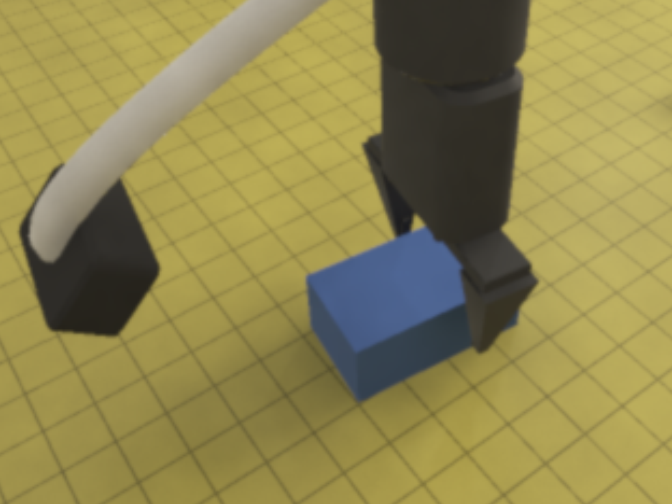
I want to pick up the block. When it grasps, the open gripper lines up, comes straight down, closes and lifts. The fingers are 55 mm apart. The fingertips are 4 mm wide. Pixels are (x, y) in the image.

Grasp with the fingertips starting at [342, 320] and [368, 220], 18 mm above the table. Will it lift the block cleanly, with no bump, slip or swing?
No
